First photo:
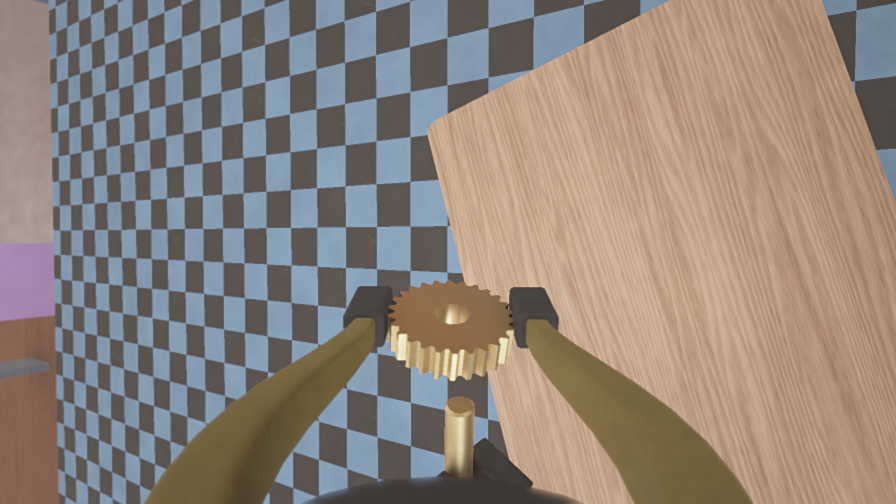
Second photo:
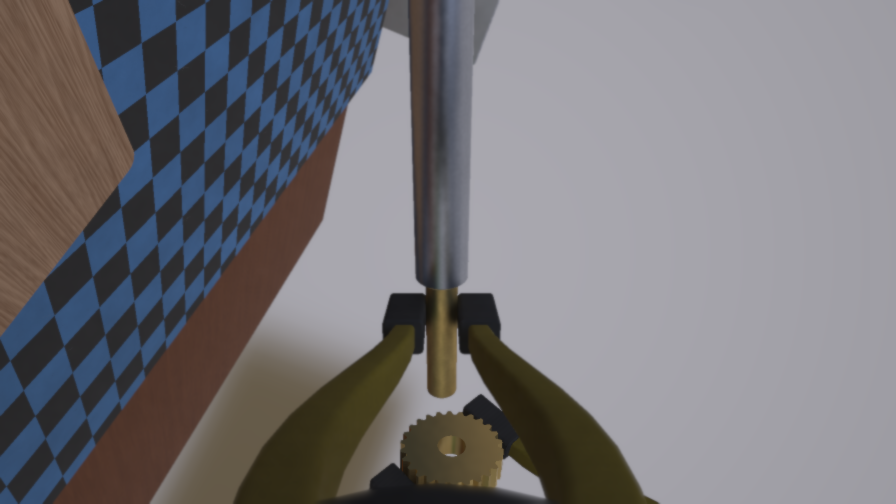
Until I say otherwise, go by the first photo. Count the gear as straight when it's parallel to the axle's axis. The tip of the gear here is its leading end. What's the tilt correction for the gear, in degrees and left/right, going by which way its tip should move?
4° right
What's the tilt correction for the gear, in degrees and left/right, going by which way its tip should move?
4° right
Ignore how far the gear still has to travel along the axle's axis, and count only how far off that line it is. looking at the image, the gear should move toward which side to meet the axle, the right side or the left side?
the right side
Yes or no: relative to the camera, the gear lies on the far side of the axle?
No
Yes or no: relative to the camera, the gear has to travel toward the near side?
No
